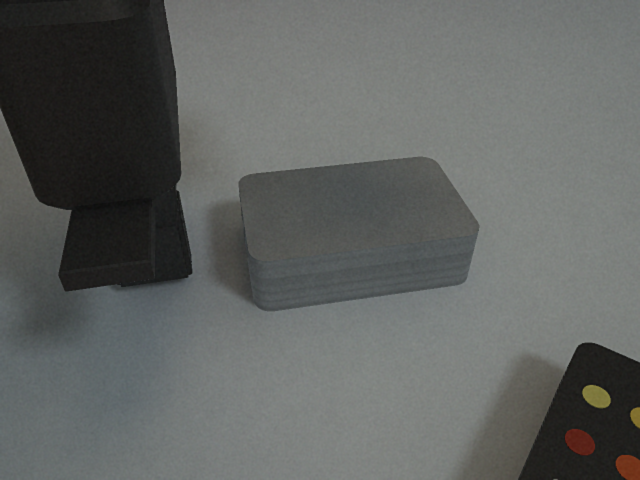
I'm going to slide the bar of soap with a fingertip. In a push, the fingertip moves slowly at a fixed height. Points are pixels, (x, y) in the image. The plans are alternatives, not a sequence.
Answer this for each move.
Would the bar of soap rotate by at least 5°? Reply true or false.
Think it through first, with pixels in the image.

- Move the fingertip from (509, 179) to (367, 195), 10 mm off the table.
Center of mass: (351, 227)
Looking along the push, its line passes 22 mm right of the center of mass.
Pushing on the right turns it counterclockwise.
Answer: true

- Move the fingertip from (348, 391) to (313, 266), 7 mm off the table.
Center of mass: (351, 227)
Looking along the push, its line passes 17 mm left of the center of mass.
Pushing on the left turns it clockwise.
Answer: true
